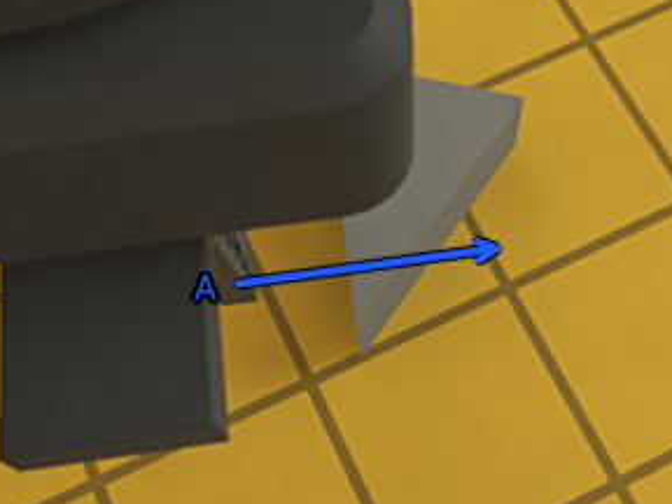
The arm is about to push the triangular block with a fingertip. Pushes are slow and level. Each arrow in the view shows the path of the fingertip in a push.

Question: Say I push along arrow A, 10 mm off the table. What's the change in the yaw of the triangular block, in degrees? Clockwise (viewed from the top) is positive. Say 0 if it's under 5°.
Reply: -56
